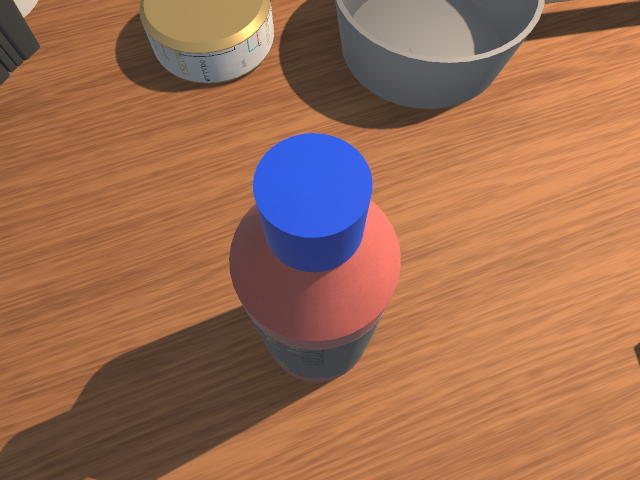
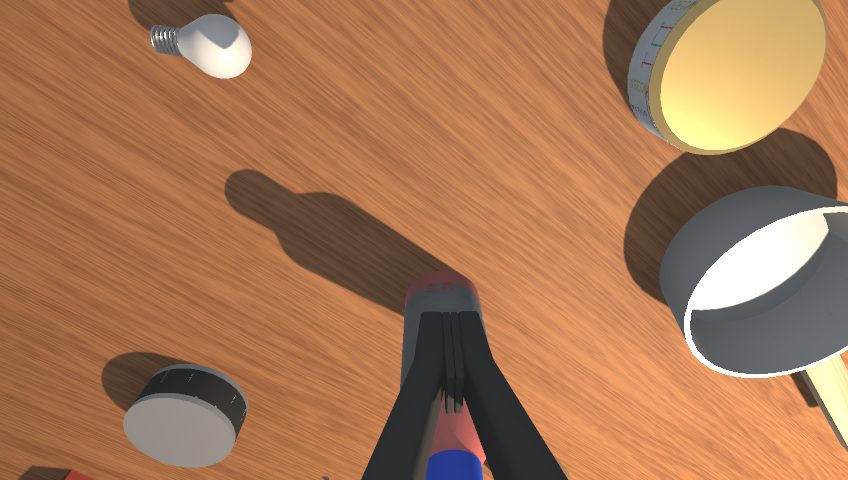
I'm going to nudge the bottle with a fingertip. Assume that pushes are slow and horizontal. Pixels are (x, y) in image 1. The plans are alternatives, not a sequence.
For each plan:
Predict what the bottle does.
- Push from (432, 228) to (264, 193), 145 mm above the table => It starts to tip over.
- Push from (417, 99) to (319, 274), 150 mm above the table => It starts to tip over.
